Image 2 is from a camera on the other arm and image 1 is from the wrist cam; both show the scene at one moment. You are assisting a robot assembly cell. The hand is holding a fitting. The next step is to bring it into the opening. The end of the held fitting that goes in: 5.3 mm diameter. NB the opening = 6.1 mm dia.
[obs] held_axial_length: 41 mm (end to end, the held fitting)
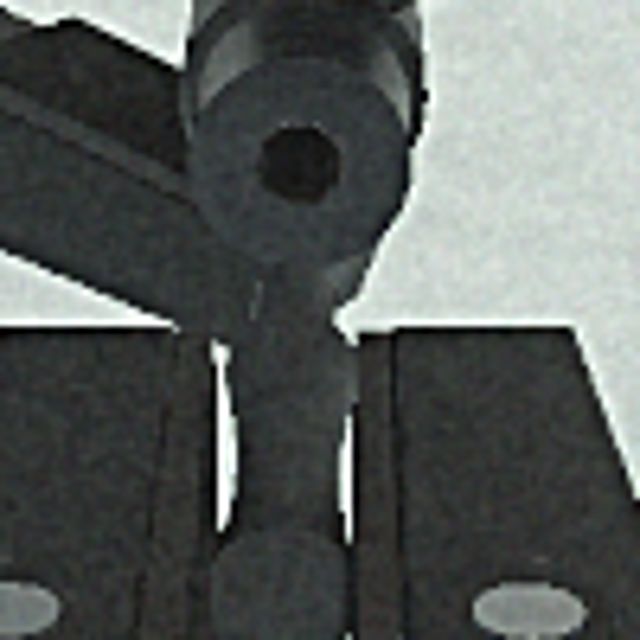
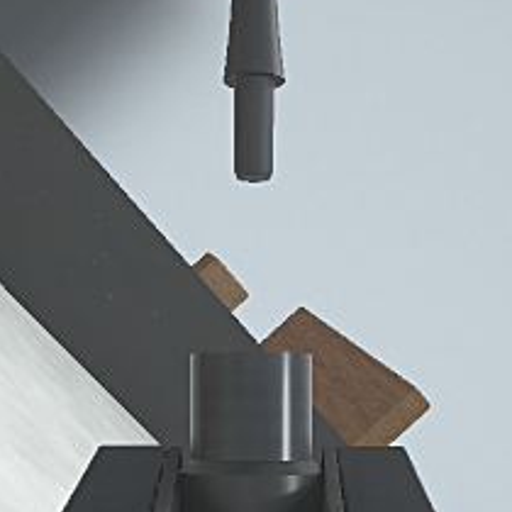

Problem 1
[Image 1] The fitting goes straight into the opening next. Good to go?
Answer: Yes. It's lined up and straight, so slide it straight in.
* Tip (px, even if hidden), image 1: x=295, y=292
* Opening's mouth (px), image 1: x=300, y=164
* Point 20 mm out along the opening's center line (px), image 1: x=296, y=266
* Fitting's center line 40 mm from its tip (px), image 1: x=283, y=585
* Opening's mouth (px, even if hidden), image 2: x=251, y=355
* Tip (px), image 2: x=253, y=178
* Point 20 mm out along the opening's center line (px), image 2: x=251, y=206
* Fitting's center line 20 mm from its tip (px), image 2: x=254, y=29
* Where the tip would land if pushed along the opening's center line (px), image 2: x=253, y=355
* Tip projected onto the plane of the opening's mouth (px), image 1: x=300, y=168
